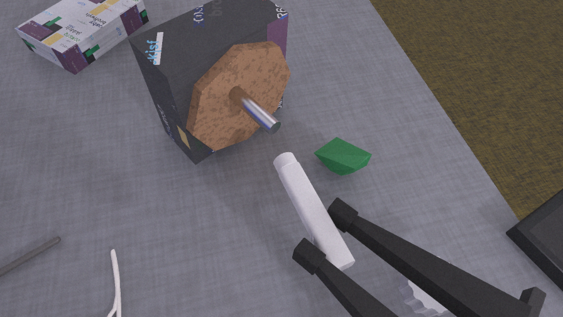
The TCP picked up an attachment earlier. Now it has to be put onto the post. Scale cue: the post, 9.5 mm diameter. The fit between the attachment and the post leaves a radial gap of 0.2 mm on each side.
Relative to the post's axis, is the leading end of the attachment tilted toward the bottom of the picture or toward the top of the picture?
Up
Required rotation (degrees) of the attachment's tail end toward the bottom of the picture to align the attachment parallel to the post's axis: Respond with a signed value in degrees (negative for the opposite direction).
-16
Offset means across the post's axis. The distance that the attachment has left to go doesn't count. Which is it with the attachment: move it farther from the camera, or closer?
Move it closer to the camera, 19.0 mm.
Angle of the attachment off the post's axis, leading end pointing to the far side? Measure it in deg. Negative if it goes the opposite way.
10
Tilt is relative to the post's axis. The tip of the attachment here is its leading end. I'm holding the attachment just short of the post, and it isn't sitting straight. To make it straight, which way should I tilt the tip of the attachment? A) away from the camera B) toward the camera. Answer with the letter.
B
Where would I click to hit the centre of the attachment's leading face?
[283, 159]
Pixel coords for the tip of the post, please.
[274, 128]
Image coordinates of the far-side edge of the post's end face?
[277, 131]
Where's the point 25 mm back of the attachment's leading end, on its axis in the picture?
[300, 191]
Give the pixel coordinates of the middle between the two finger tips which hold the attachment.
[314, 227]
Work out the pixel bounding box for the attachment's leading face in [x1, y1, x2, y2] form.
[273, 151, 293, 166]
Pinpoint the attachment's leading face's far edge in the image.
[287, 162]
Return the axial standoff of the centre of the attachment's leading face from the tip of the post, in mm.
9.2 mm
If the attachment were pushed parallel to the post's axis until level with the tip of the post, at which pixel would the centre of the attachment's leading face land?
[273, 149]
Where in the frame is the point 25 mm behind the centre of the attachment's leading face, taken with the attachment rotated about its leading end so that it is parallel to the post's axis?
[311, 185]
